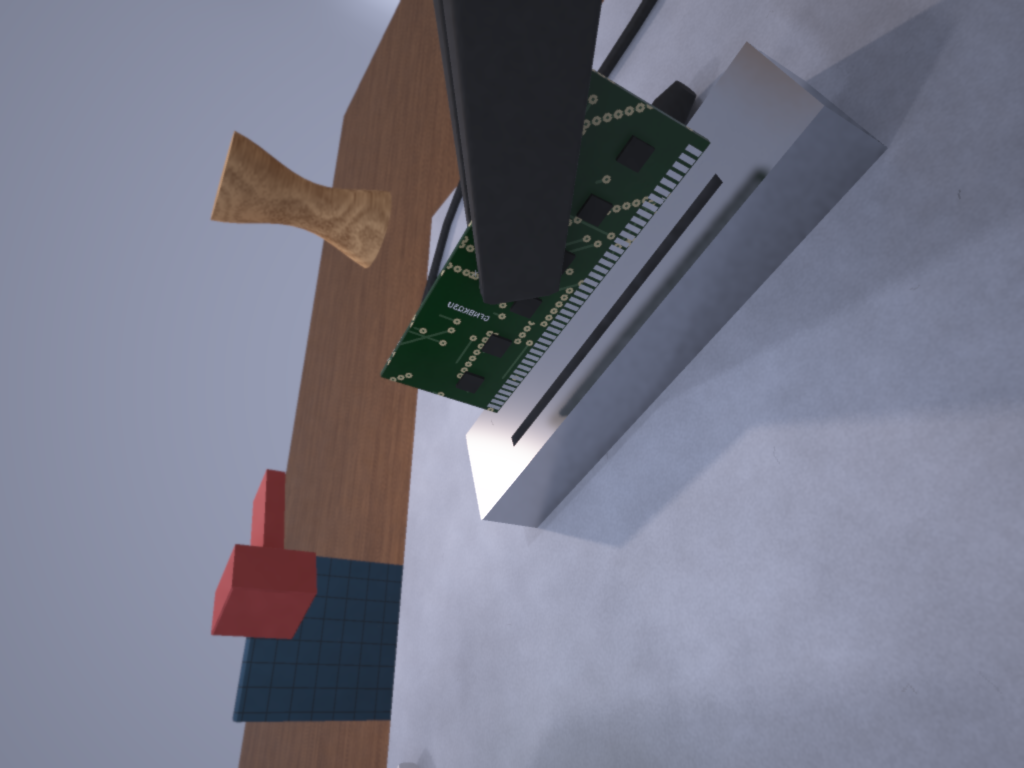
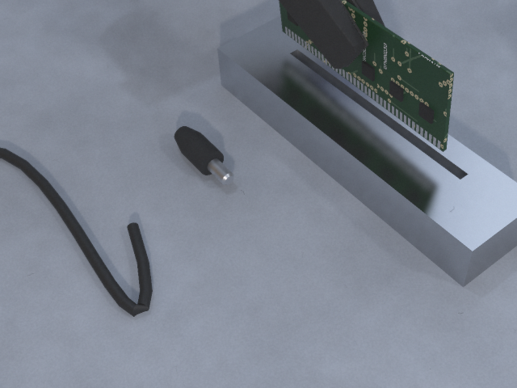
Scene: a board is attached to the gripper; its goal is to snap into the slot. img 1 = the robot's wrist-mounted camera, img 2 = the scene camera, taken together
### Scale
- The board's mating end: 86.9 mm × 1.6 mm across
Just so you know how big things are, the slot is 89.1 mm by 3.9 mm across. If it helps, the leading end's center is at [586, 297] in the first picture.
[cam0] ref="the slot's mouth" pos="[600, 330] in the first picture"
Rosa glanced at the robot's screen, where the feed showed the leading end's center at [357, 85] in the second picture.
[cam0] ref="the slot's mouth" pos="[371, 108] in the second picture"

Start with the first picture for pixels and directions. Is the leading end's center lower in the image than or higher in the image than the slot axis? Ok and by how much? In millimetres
6 mm higher
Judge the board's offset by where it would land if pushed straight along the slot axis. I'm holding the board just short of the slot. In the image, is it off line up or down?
up
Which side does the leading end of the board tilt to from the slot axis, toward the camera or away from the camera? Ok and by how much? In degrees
3.1° toward
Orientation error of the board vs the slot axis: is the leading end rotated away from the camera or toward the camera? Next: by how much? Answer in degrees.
3.1° toward
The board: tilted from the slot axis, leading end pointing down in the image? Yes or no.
Yes
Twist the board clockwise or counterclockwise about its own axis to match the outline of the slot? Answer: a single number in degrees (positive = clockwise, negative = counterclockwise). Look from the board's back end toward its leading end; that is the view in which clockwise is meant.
-1.7
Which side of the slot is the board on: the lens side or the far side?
the lens side
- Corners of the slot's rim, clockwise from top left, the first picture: [715, 173], [723, 182], [513, 447], [511, 437]
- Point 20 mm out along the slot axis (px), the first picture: [532, 307]
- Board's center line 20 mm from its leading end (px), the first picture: [514, 267]
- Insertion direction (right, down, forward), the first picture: [0.85, 0.23, 0.47]
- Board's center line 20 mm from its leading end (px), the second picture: [356, 42]
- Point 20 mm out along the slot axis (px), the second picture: [375, 65]
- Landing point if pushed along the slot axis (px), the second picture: [356, 102]
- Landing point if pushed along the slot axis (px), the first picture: [612, 306]
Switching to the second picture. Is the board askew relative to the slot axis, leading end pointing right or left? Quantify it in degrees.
3.6° right
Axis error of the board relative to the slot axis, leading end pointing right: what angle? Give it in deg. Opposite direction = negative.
3.6
